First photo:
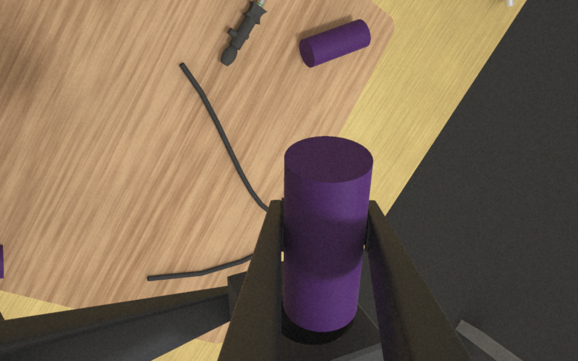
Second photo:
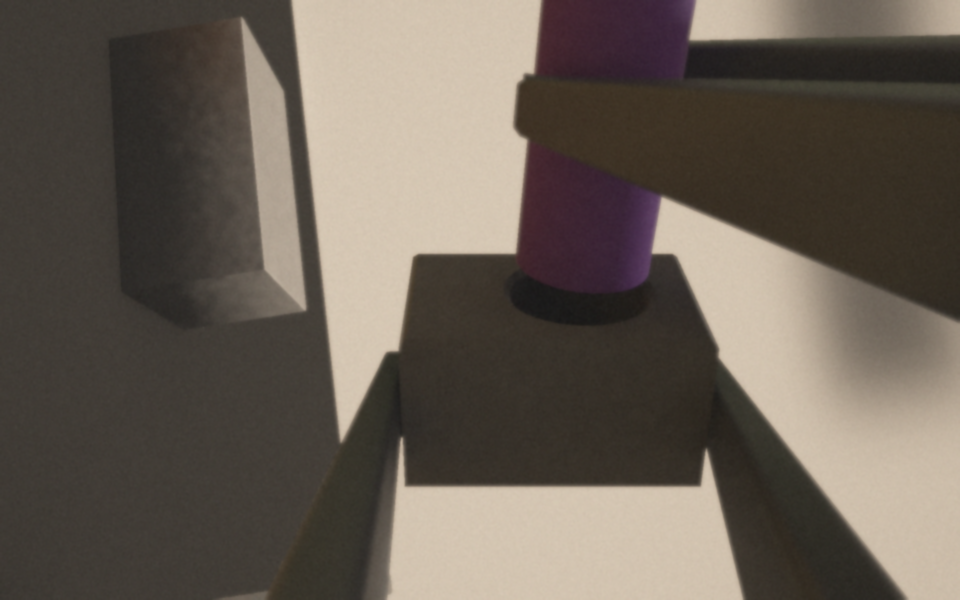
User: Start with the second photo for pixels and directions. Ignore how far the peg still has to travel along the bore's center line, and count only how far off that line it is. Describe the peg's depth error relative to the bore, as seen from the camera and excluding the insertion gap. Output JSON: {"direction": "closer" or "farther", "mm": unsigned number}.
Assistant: {"direction": "farther", "mm": 3}
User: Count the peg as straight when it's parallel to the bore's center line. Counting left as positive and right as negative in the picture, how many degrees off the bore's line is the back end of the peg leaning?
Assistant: -4°
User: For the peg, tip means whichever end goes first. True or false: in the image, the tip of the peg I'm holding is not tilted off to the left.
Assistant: False
